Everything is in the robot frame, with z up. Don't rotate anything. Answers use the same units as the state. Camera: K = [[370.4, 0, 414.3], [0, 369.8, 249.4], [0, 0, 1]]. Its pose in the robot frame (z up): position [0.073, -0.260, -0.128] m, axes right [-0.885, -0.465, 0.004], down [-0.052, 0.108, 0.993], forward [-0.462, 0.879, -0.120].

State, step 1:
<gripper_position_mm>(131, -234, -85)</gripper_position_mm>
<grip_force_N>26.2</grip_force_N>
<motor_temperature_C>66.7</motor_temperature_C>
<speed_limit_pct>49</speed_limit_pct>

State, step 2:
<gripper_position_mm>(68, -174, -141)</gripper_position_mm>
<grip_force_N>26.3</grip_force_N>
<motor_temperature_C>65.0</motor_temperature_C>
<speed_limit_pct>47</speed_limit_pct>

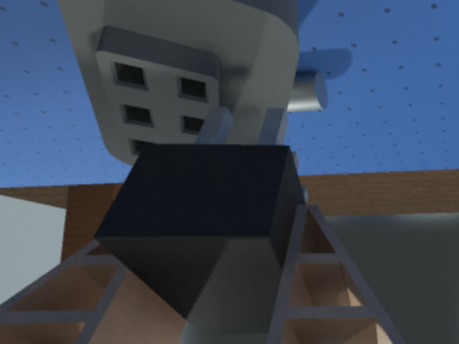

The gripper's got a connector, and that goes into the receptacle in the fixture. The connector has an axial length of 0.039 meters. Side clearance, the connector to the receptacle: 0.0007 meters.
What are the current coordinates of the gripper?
(68, -174, -141)
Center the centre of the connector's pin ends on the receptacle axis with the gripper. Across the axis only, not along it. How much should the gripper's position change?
(22, 8, 3)
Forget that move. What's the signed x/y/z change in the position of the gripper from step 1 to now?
(-63, 60, -56)
